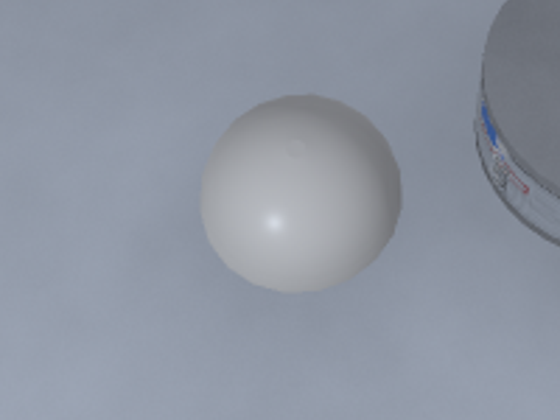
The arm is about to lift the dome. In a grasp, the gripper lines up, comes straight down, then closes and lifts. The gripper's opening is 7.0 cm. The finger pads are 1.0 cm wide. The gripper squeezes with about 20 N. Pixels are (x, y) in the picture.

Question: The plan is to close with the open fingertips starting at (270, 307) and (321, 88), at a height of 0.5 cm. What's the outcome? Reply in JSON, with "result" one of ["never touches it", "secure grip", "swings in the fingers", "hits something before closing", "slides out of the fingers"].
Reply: {"result": "secure grip"}
